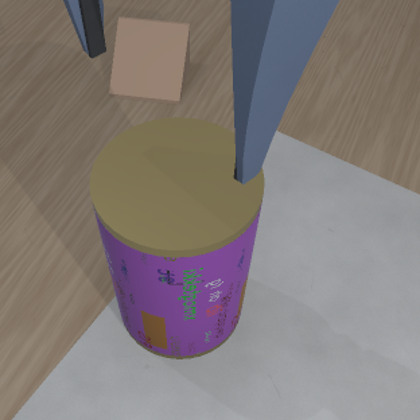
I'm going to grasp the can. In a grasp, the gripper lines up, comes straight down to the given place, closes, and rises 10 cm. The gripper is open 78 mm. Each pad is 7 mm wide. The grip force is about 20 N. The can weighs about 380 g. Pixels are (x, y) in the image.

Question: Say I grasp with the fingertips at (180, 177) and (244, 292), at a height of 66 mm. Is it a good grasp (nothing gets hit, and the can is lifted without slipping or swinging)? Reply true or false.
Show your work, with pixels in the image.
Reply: Way in: clear.
The fingers overlap it by 44 mm from their tips.
Width at the pads: 68 mm
Once gripped, the pads press on it about 20° from head-on.
Weight: about 380 g
Center of mass: (179, 252), 16 mm horizontally from the middle of where it's gripped
The pads can hold that.
Answer: true
